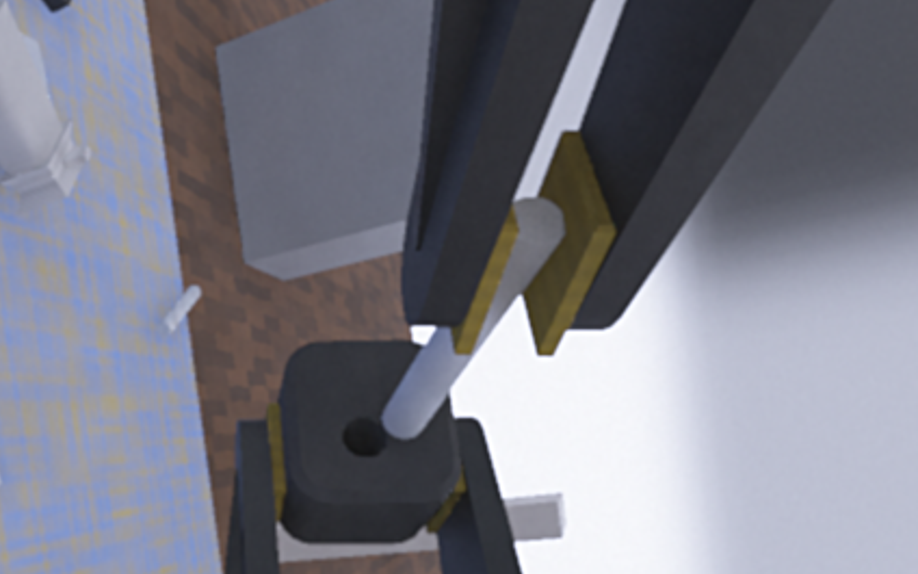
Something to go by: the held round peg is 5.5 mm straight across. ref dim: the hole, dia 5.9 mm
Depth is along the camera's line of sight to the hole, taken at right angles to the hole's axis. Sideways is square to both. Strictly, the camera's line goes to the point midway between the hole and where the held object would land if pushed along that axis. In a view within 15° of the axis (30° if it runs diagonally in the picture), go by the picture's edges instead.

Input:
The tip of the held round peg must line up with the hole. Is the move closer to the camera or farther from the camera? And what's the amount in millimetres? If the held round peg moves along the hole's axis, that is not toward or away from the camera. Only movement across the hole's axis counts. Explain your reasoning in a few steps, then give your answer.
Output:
Tip at [402, 420], hole at [364, 436]
Gap along the axis ≈ 0.9 mm
Pushed straight in, it lands at [401, 423]
Its miss has a component of 27.4 px farther from the camera
Scale that way ≈ 6.56 px/mm
Offset = 27.4 / 6.56 = 4.2 mm
Final answer: 4.2 mm closer
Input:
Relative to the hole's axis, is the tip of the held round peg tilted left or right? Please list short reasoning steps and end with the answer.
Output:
Tip at [402, 420]
30 mm back along its center line: [493, 285]
If it were straight, that would be at [475, 284]
The difference has a component of 16.5 px right
At about 10.16 px/mm, that's 16.5 / 10.16 = 1.6 mm
Its back end leans asin(1.6 / 30) = 3° that way, so its tip points left
Final answer: left
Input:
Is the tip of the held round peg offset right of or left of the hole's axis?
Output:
right
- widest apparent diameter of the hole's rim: 45 px
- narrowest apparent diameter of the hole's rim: 39 px
